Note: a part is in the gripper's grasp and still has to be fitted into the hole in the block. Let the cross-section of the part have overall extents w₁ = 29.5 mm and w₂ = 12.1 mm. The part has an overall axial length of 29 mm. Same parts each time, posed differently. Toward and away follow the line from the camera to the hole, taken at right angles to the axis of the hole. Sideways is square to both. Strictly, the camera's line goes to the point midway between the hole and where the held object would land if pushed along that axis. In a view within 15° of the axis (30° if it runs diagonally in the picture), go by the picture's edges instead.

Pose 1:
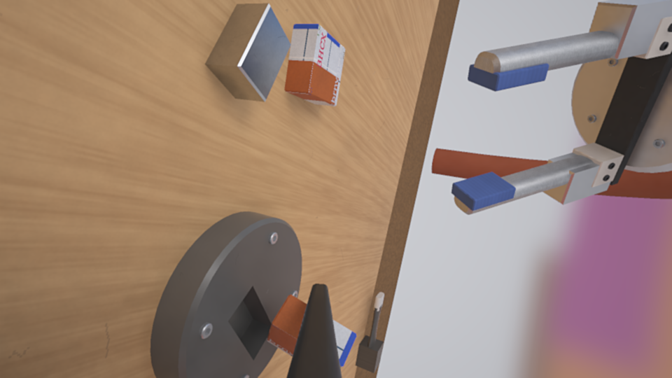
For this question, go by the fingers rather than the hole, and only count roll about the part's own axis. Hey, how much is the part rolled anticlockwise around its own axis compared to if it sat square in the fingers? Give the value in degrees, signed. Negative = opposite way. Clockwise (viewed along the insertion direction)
+31.0
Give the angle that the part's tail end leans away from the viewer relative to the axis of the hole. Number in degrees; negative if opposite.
+22.5
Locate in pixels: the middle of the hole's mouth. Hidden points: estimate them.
[253, 324]
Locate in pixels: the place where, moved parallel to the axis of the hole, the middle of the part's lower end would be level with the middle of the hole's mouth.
[258, 310]

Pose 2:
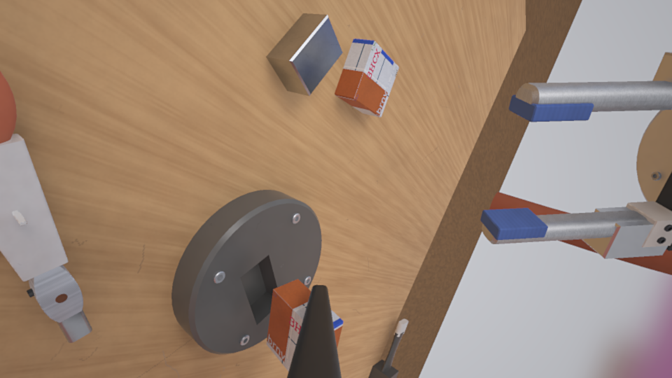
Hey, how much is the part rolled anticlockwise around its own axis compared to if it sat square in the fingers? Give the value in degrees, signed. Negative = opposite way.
-1.3
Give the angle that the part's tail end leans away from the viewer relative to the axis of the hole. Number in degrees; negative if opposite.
-2.5
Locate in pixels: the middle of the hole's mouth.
[262, 291]
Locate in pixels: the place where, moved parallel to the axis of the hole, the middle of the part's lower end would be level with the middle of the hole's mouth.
[260, 295]

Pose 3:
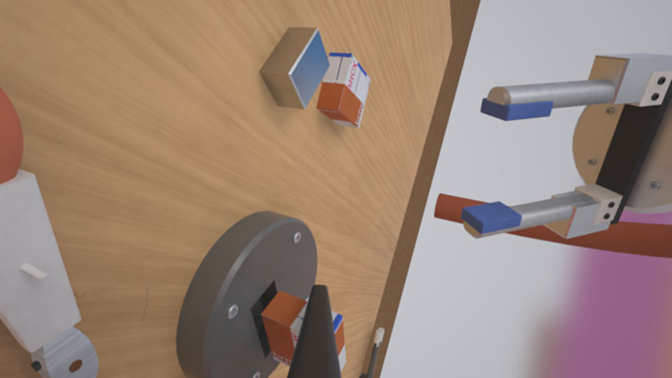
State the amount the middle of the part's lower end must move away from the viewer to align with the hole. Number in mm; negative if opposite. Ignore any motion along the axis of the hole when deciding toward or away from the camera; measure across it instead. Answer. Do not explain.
-1
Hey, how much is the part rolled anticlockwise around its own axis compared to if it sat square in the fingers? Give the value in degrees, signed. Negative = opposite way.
+16.2
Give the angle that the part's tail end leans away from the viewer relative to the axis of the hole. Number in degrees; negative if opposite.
-0.1
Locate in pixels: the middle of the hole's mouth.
[269, 320]
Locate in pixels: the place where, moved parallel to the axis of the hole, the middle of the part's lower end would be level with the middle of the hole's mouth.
[269, 322]

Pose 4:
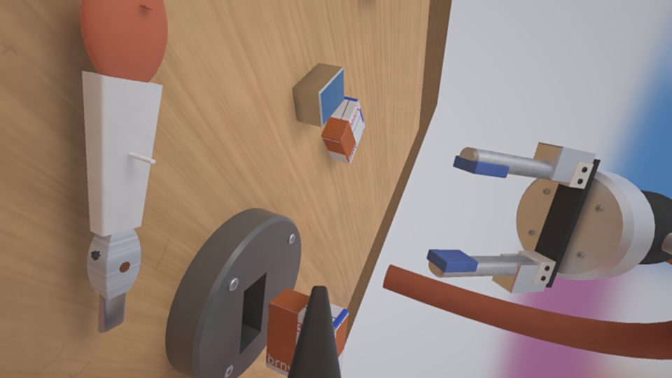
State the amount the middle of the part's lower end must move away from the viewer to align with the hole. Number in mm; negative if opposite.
+1
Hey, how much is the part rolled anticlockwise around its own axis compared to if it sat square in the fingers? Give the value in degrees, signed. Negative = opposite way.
-3.9
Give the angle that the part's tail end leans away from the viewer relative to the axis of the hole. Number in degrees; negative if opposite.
-5.3
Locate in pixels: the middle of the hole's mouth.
[253, 313]
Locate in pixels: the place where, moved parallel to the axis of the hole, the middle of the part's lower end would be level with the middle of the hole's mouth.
[251, 315]

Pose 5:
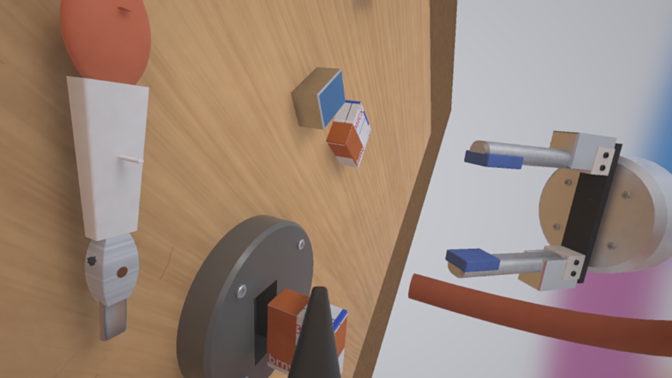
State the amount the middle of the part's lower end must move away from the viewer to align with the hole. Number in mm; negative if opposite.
0
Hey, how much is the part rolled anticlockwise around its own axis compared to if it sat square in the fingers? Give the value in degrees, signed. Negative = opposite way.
0.0
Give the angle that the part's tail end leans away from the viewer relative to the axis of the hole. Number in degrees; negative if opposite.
0.0
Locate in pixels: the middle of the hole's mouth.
[266, 322]
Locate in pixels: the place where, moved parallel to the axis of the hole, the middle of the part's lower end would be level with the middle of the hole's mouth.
[266, 322]

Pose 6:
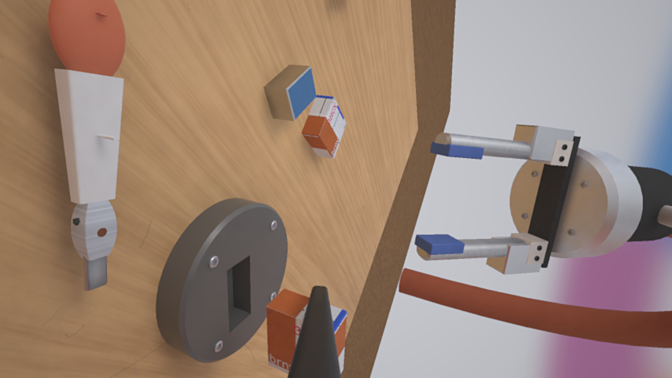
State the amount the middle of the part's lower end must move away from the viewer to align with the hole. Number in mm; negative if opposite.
+6
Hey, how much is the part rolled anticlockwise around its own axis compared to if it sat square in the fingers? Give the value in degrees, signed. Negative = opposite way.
+2.8
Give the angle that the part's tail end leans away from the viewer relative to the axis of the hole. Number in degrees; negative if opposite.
0.0
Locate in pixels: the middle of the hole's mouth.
[239, 293]
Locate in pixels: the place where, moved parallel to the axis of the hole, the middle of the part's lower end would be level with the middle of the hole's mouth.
[225, 305]
